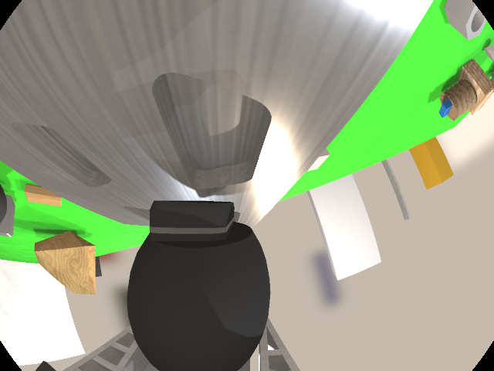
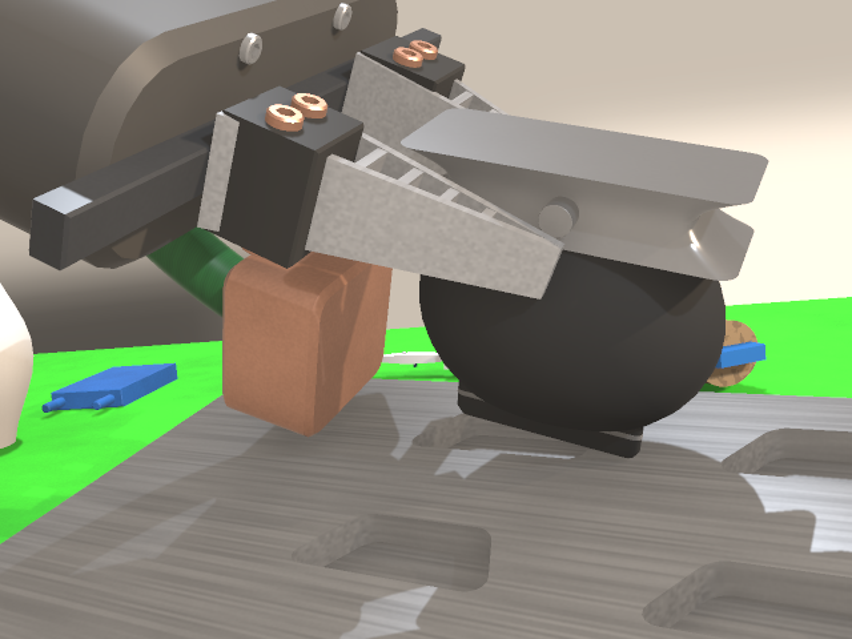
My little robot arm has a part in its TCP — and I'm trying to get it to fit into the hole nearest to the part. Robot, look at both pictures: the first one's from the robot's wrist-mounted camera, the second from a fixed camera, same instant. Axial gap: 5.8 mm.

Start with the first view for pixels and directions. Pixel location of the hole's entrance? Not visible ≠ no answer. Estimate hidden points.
(218, 155)
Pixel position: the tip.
(206, 201)
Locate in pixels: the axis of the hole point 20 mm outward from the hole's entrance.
(216, 259)
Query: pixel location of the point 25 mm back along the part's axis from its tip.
(206, 290)
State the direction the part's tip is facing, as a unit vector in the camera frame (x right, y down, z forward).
[0.03, -1.00, 0.08]
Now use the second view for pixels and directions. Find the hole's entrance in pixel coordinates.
(506, 431)
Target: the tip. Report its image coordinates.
(553, 418)
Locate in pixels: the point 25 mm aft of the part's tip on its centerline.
(565, 305)
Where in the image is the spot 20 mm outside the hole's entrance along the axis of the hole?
(488, 343)
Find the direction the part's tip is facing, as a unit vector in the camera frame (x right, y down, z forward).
[-0.02, 0.87, 0.49]
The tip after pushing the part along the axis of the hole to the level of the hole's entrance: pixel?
(558, 444)
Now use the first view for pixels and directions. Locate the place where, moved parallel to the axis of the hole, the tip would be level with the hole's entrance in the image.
(207, 180)
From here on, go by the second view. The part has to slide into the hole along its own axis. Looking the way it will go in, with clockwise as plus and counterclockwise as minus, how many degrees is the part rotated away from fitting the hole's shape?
-6.1°
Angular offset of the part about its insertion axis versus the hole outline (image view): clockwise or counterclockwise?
counterclockwise
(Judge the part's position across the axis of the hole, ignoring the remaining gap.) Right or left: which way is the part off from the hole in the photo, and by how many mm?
Right, 9.7 mm
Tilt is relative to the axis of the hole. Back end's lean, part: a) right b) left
a
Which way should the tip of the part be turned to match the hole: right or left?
Right
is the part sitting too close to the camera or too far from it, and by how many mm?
too close to the camera, 9.7 mm
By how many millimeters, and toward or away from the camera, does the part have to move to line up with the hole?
9.7 mm away from the camera.
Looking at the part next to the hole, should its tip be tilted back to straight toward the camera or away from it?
Its tip should be tilted back toward the camera.
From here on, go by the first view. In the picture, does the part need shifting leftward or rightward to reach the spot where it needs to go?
It needs shifting rightward.
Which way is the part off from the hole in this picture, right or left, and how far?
Left, 2.3 mm
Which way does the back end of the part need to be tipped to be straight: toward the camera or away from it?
The back end needs to be tipped toward the camera.
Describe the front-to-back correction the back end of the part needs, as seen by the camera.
Leaning toward the camera
